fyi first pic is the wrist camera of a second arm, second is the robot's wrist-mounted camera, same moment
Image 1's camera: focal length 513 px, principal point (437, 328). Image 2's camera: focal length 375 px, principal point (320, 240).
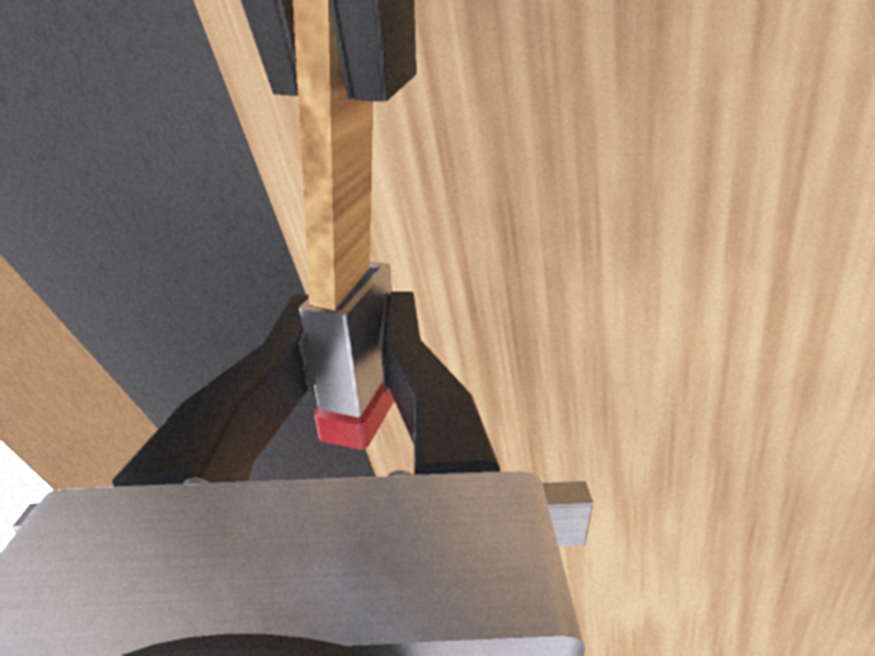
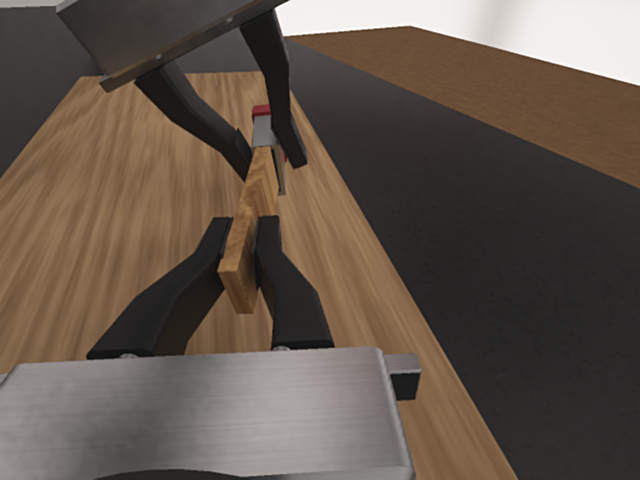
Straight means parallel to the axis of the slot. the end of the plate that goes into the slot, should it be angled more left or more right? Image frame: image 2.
left
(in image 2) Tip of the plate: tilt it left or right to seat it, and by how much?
Left by 7.0°
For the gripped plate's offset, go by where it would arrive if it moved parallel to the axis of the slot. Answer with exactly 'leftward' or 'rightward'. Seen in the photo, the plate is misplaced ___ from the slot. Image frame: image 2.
leftward
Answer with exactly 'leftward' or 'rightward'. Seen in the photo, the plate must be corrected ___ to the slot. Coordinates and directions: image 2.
rightward
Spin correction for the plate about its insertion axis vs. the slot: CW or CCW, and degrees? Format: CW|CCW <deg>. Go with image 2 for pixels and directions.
CW 2.7
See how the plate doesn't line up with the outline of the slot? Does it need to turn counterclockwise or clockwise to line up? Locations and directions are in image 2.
clockwise
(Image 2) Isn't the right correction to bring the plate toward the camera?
No
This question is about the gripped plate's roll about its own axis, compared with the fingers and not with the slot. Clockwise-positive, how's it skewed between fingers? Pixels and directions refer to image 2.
-6.7°
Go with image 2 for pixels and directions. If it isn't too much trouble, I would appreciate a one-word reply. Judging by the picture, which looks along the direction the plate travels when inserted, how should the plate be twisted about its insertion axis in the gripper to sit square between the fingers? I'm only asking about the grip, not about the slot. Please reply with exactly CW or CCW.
CW
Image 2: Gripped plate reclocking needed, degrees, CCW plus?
-6.7°
